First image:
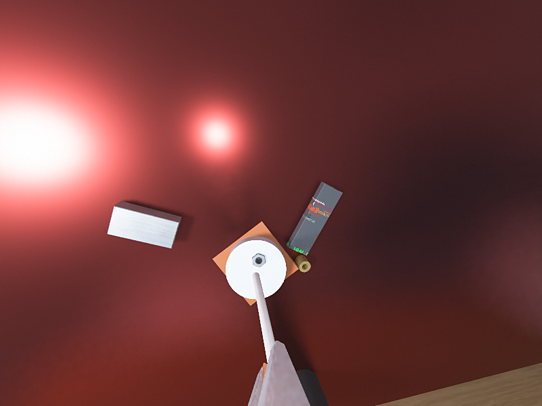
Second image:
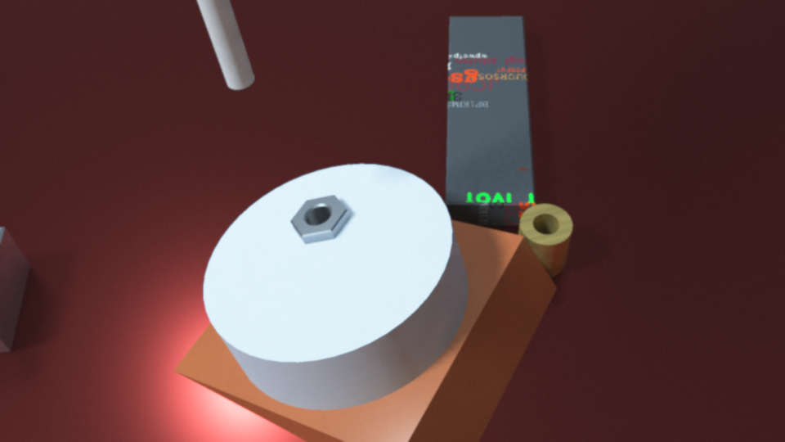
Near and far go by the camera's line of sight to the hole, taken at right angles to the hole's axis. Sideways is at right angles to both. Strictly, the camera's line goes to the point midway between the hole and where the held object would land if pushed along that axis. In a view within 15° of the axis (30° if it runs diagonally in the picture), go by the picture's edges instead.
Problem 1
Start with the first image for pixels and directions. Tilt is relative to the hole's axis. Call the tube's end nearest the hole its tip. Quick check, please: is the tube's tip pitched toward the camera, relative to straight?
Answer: Yes
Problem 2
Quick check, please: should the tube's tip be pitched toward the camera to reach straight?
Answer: No
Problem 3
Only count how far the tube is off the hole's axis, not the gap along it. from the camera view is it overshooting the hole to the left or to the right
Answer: to the left
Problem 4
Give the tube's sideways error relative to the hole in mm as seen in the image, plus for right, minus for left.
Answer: -3 mm
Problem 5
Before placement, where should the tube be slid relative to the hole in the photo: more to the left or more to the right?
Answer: It should be slid more to the right.
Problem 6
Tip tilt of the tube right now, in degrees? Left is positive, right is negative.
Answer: +5.2°
